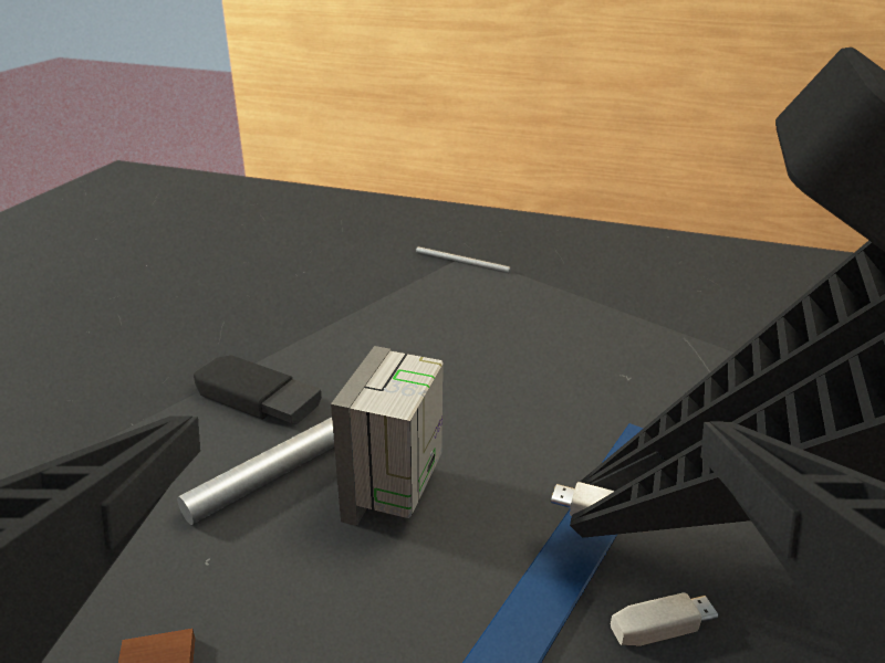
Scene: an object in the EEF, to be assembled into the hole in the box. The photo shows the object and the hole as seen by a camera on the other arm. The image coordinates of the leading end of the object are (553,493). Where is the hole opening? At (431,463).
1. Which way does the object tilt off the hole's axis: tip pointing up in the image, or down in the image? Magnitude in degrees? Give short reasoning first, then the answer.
Tip at (553,493)
10 mm back along its center line: (582,500)
If it were straight, that would be at (582,499)
The difference has a component of 1.1 px down in the image
At about 3.01 px/mm, that's 1.1 / 3.01 = 0.4 mm
Its rear end leans asin(0.4 / 10) = 2° that way, so its tip points up in the image
Answer: 2° up
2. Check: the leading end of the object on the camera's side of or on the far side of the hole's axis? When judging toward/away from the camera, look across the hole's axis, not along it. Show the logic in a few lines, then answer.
Tip at (553,493), hole at (431,463)
Gap along the axis ≈ 46.6 mm
Pushed straight in, it lands at (424,464)
Its miss has a component of 6.5 px towards the camera
Scale that way ≈ 0.66 px/mm
Offset = 6.5 / 0.66 = 9.8 mm
Answer: Camera's side
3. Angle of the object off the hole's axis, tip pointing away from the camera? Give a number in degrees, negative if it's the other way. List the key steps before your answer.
If it were straight, the object would be seen about 86° from end-on
It's seen about 84° from end-on
Its rear end leans 86 - 84 = 2° towards the camera, so its tip points away from the camera
Answer: +2
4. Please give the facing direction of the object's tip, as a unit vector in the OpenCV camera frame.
[-0.93, -0.19, 0.30]
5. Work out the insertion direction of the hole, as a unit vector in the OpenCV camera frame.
[-0.95, -0.17, 0.25]
